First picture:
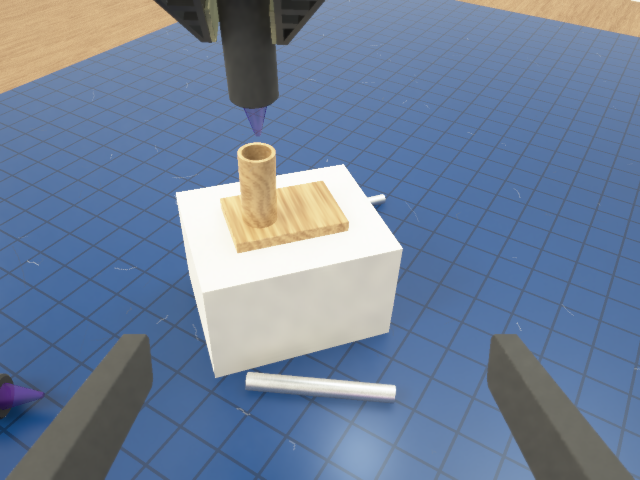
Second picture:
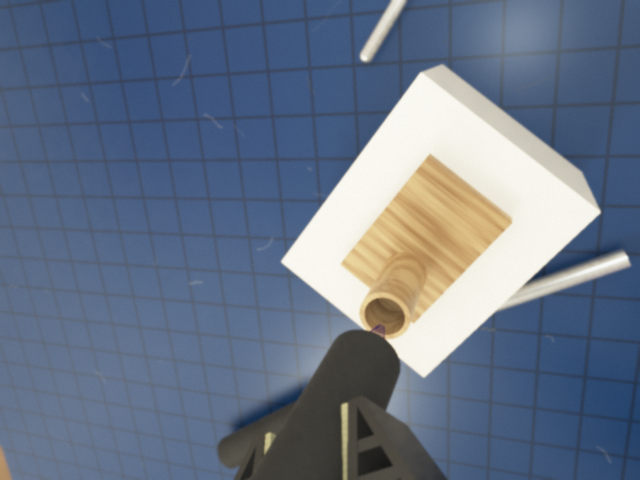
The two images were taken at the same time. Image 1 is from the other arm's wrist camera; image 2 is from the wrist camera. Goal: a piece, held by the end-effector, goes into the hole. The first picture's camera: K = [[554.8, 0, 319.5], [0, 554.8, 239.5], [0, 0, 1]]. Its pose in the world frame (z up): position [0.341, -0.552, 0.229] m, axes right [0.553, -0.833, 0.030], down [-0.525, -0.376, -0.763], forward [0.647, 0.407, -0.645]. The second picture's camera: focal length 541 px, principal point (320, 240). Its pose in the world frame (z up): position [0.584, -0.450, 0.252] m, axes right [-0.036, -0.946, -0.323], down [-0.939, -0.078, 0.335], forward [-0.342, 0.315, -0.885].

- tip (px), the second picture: (380, 327)
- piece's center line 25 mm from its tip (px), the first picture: (252, 79)
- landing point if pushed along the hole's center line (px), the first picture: (258, 152)
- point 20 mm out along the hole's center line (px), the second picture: (369, 348)
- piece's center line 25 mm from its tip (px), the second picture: (357, 376)
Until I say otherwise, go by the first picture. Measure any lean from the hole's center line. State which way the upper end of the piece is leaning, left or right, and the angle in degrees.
Left, 2.5 degrees
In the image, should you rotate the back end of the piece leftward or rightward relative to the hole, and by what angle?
Rightward, 2.5°
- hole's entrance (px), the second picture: (384, 316)
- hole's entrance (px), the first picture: (256, 152)
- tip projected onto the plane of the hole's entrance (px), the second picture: (386, 315)
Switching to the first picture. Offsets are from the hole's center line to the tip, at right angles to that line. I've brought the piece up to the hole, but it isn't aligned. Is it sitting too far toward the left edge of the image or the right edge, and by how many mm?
The right edge, 1.0 mm
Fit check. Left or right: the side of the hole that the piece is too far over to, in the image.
Right
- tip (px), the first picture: (257, 135)
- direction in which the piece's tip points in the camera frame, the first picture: [0.01, 0.75, 0.66]
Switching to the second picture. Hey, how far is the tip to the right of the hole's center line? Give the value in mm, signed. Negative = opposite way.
0.5
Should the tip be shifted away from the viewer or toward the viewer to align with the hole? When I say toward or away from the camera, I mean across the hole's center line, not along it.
away
